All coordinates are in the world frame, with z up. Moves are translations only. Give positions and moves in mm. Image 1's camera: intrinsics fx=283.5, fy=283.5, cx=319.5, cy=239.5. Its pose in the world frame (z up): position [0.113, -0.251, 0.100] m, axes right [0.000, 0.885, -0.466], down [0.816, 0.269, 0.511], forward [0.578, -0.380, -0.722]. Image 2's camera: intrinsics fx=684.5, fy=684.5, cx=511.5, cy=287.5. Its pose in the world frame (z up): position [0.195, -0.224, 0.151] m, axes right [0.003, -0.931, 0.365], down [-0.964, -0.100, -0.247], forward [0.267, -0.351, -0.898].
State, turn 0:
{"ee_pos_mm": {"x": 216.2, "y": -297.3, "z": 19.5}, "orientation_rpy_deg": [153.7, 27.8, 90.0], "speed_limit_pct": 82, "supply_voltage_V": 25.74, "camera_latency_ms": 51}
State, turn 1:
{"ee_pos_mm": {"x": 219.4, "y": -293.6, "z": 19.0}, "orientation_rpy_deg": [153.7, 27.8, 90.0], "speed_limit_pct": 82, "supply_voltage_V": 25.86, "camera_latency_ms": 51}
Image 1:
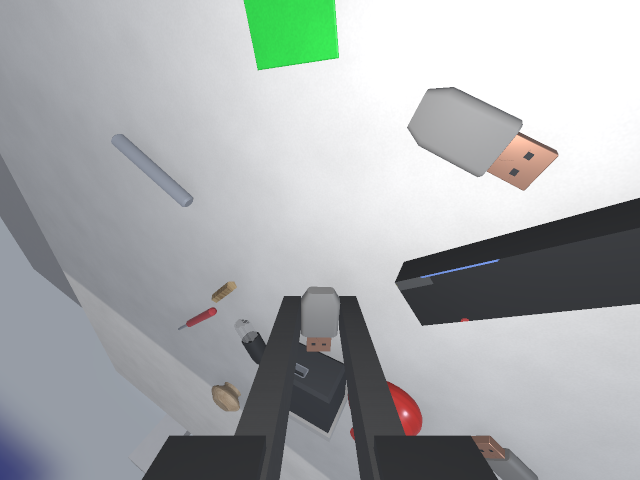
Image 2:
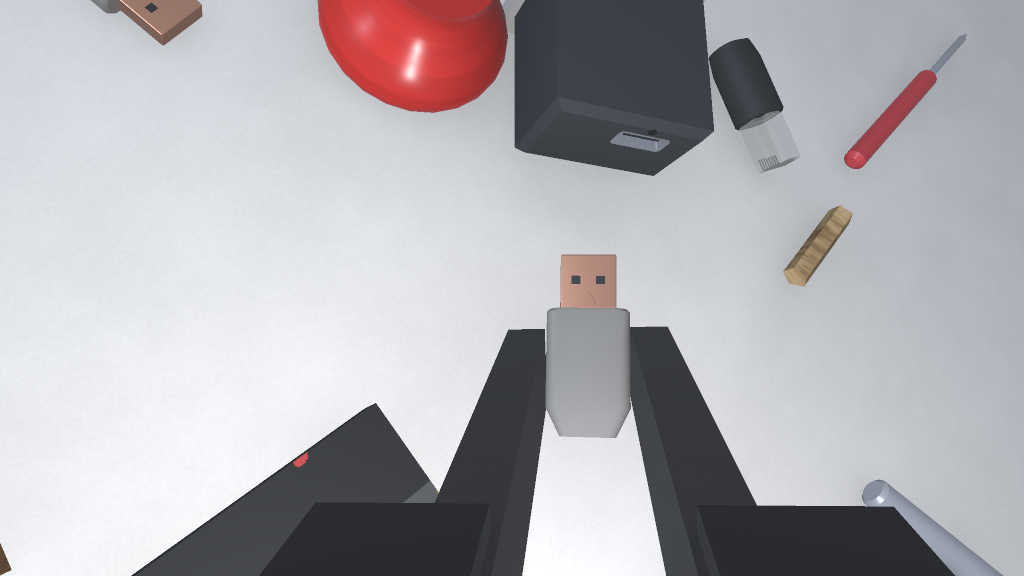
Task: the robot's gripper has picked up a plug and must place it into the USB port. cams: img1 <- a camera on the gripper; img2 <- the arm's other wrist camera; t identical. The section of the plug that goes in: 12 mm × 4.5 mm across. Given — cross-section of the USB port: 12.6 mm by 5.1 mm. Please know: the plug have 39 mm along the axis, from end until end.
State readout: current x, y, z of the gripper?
{"x": 219.4, "y": -293.6, "z": 19.0}
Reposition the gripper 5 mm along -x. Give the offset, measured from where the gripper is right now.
{"x": -5.0, "y": 0.0, "z": 0.0}
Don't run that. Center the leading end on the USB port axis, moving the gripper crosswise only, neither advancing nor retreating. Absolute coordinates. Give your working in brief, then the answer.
Now at {"x": 219.4, "y": -293.6, "z": 19.0}
Move by {"x": 0.0, "y": -14.7, "z": 0.2}
x: 219.4 + 0.0 = 219.4
y: -293.6 - 14.7 = -308.3
z: 19.0 + 0.2 = 19.2
Final answer: {"x": 219.4, "y": -308.3, "z": 19.2}
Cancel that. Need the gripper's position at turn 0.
{"x": 216.2, "y": -297.3, "z": 19.5}
